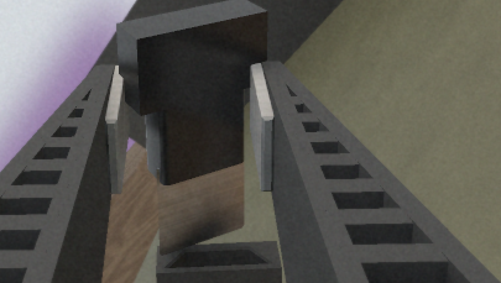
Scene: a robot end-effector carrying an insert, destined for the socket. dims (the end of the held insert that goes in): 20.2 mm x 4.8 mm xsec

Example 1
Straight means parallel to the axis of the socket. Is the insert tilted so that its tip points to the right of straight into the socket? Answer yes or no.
no
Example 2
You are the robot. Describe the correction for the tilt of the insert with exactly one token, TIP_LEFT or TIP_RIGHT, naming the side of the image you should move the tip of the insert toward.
TIP_RIGHT
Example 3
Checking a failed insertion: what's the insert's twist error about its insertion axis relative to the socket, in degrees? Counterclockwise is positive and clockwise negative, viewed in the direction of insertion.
27.6°
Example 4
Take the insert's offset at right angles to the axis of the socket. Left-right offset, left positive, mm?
3.9 mm
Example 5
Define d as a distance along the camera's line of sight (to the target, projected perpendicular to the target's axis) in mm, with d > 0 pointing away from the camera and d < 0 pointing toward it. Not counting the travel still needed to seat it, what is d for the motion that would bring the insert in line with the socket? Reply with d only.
-5.1
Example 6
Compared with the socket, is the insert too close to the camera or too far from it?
Too far
